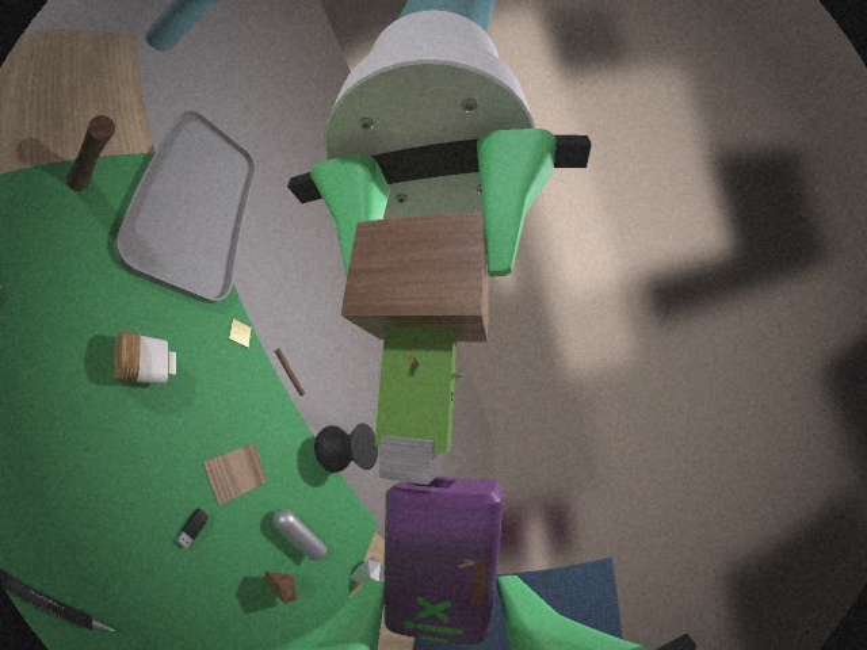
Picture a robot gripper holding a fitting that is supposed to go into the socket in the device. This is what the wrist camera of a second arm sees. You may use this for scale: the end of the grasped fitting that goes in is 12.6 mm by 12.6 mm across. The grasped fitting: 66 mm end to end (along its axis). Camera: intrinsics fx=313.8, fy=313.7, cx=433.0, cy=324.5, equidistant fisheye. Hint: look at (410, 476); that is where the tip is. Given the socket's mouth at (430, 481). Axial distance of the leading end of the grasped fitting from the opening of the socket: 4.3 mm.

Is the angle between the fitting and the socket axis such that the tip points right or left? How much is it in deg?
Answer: Left, 2 degrees

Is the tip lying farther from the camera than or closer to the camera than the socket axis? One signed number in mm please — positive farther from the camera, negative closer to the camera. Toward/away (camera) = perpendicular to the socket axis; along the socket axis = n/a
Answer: -15.7

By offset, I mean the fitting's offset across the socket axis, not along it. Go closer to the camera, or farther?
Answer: Farther.

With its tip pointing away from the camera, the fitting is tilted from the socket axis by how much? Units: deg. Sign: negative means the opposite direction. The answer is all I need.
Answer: +2

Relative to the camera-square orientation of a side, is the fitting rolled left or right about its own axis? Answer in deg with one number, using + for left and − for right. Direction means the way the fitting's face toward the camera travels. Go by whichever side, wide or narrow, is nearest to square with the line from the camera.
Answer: +16

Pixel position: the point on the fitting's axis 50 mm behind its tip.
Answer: (424, 290)

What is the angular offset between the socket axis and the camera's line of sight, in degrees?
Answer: 79 degrees

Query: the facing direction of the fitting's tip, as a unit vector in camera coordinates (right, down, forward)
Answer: [-0.07, 0.96, -0.26]

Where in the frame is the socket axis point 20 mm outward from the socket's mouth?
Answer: (432, 418)

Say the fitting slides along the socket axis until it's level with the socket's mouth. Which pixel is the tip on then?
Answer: (410, 492)

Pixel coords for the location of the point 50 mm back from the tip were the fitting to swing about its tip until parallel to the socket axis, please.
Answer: (419, 293)
